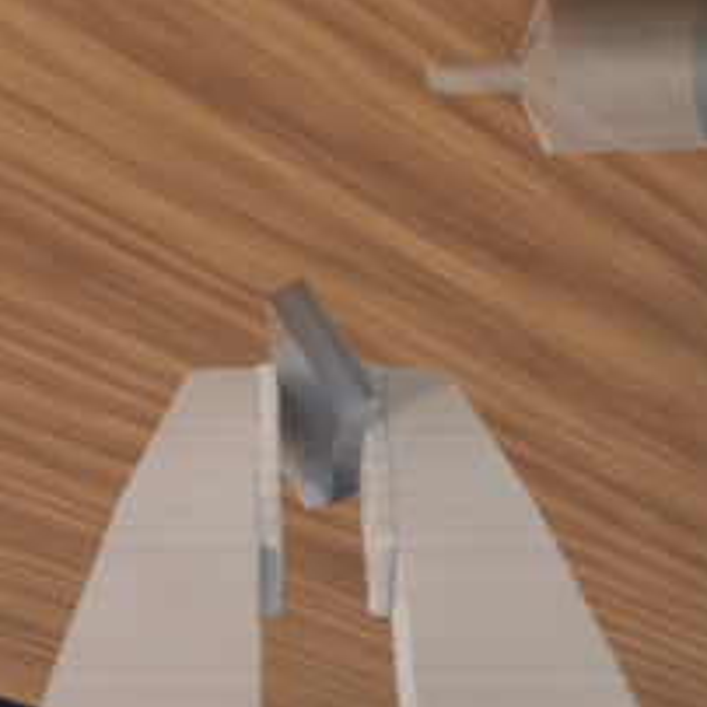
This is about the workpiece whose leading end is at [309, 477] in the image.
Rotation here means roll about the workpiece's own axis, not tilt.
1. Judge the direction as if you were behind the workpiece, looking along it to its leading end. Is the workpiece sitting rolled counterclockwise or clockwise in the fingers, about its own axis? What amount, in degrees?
30° counterclockwise

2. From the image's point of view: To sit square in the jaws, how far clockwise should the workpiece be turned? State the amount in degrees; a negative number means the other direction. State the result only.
30

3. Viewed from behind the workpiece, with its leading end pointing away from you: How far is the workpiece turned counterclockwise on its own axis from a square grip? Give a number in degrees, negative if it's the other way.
30

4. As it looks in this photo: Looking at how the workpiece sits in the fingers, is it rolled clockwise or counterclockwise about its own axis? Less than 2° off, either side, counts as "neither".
Counterclockwise
